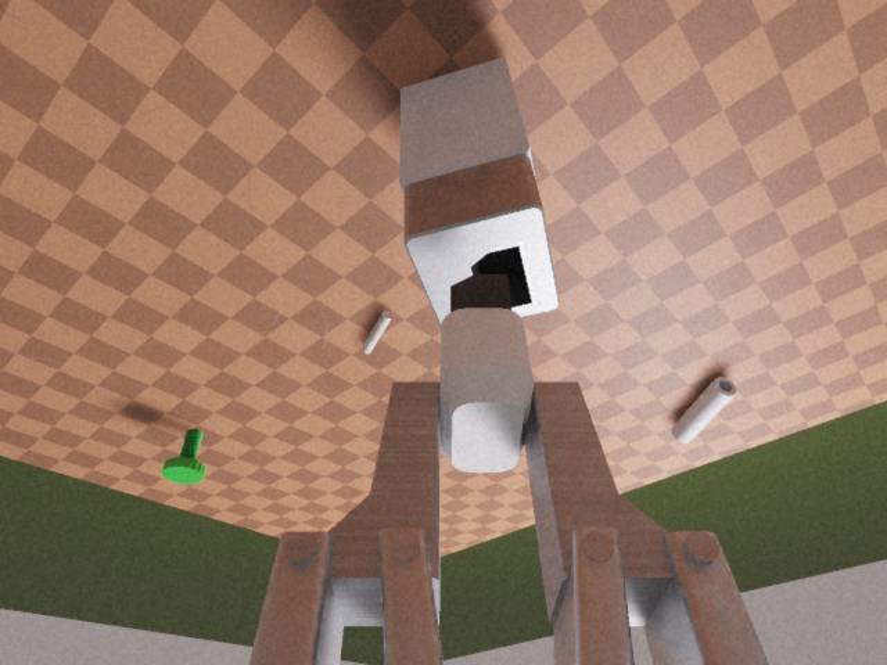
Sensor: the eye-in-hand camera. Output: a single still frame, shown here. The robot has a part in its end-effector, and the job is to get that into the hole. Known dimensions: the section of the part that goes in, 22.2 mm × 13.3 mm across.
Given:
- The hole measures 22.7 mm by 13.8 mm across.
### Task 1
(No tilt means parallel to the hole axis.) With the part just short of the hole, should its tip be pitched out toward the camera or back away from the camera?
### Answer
Out toward the camera
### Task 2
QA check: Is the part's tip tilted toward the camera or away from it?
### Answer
The tip is tilted 8° away from the camera.
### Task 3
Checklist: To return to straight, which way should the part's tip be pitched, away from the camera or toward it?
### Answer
The tip should be pitched 8° toward the camera.
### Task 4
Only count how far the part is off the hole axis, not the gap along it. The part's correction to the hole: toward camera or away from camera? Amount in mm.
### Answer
Away from camera, 6.1 mm.
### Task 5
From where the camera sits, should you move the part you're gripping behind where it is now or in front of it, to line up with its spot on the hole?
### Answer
Behind
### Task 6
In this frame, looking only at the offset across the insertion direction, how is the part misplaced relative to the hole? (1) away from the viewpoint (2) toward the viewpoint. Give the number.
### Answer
2
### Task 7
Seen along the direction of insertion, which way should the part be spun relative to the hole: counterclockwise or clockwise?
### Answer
It should be spun counterclockwise.
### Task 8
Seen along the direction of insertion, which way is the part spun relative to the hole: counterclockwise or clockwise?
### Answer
It's spun clockwise.
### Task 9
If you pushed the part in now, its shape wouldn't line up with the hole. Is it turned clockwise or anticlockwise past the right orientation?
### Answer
It's turned clockwise past it.
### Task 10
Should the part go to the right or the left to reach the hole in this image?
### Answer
The right
